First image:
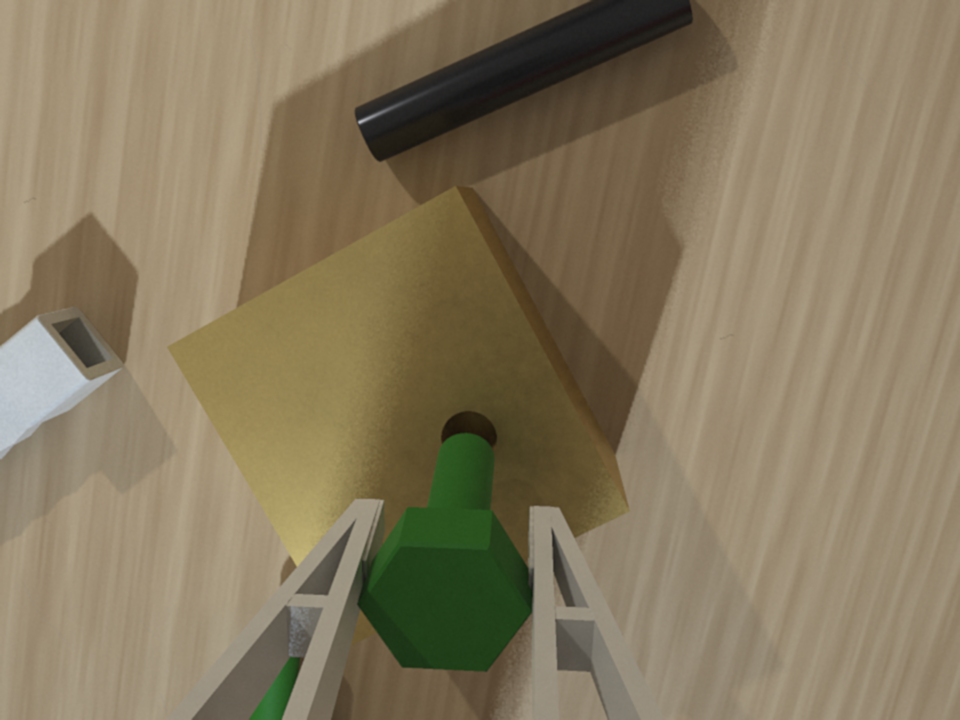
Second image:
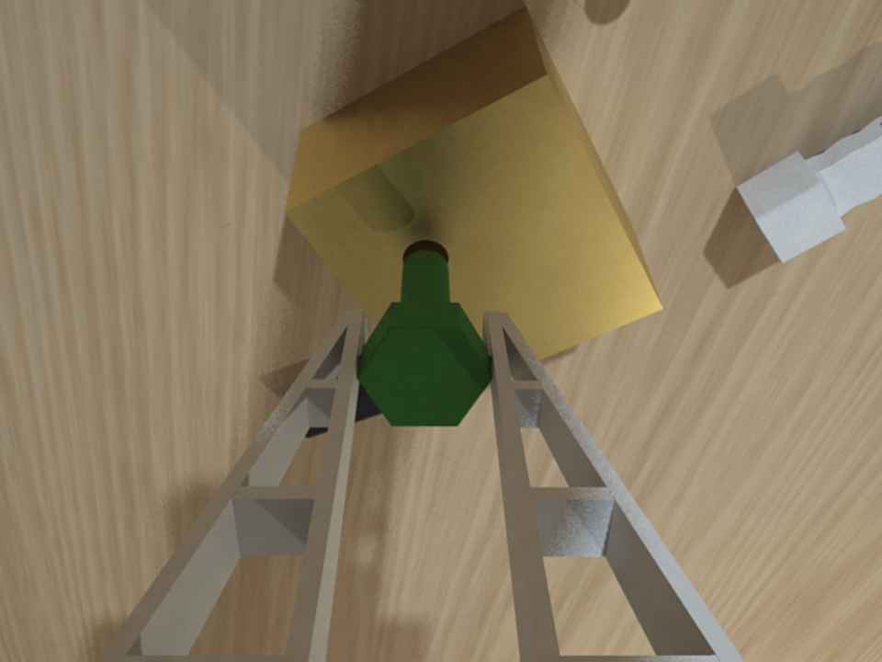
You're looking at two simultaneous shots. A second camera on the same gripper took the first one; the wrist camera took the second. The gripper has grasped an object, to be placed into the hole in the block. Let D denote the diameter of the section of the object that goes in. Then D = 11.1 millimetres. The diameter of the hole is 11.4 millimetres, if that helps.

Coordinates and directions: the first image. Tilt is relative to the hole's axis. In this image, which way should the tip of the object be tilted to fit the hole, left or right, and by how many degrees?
Right, 4 degrees

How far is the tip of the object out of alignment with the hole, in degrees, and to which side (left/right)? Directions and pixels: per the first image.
4 degrees, left

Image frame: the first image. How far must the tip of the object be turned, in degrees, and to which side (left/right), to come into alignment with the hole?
4 degrees, right

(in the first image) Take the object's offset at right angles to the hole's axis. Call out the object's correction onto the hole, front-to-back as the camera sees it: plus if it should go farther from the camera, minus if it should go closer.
-1.9 mm

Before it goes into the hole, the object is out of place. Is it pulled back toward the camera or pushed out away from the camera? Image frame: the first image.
Pushed out

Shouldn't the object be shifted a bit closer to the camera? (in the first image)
Yes

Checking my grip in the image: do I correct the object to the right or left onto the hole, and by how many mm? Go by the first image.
Left, 0.7 mm

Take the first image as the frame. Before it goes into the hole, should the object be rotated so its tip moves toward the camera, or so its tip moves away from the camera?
It should be rotated so its tip moves away from the camera.
